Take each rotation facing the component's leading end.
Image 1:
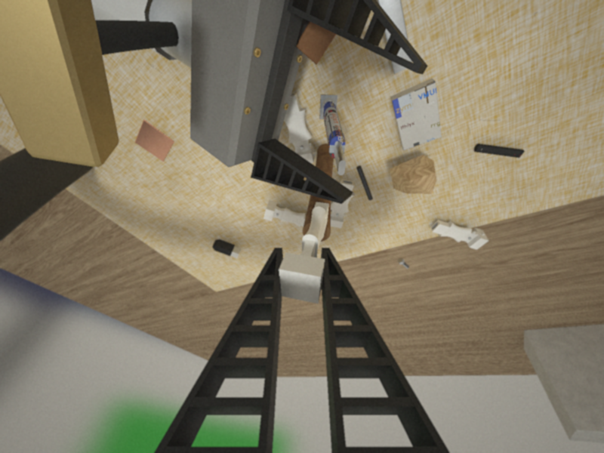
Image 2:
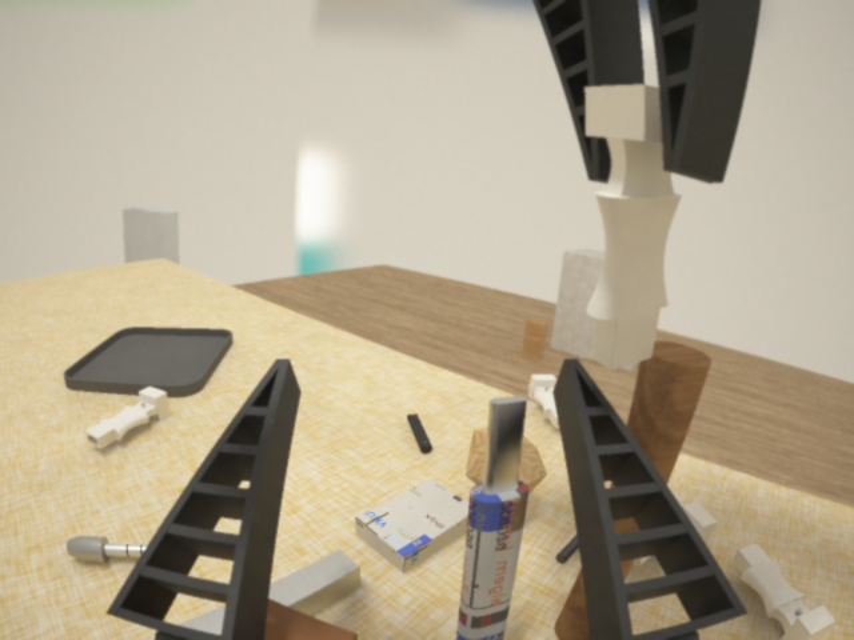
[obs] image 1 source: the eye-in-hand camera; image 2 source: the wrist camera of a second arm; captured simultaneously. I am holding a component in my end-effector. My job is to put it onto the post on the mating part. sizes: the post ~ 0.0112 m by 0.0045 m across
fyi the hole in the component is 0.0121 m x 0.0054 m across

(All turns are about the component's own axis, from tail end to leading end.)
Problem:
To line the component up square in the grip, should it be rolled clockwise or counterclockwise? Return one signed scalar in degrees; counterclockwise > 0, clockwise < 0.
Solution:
-1
